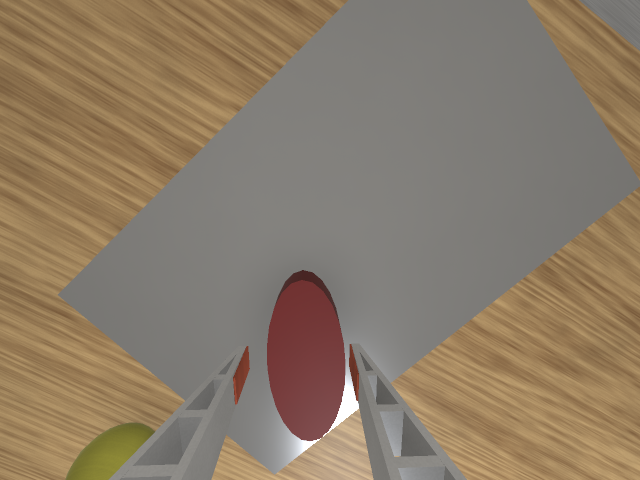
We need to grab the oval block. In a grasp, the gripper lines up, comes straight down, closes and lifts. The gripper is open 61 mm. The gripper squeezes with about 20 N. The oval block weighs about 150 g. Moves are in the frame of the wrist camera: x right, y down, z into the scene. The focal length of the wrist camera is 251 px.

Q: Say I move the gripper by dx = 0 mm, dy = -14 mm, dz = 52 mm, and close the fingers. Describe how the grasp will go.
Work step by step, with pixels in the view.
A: Open fingertips: (266, 309) and (341, 308)
Their height above the table: 7 mm
Way in: clear.
The fingers overlap it by 17 mm from their tips.
Width at the pads: 53 mm
Once gripped, the pads press on it about 10° from head-on.
Weight: about 150 g
Center of mass: (306, 356), 40 mm horizontally from the middle of where it's gripped
The pads can hold that.
Answer: It's held firmly, and lifts cleanly.

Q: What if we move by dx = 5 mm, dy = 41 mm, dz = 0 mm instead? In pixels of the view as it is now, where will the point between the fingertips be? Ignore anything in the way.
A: (307, 423)

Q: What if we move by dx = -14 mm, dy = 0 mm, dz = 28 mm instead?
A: (282, 338)
